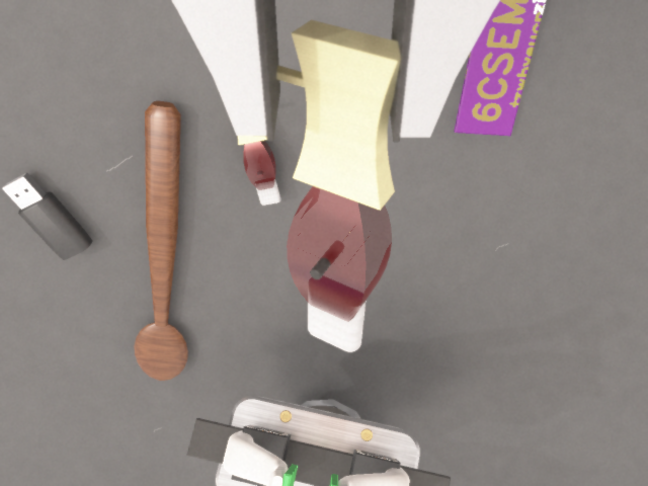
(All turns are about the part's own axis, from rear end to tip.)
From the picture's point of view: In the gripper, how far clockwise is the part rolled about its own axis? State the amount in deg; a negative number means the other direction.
29
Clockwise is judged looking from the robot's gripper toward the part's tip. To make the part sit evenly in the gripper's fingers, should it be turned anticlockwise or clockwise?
Anticlockwise
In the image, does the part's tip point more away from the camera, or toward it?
Away
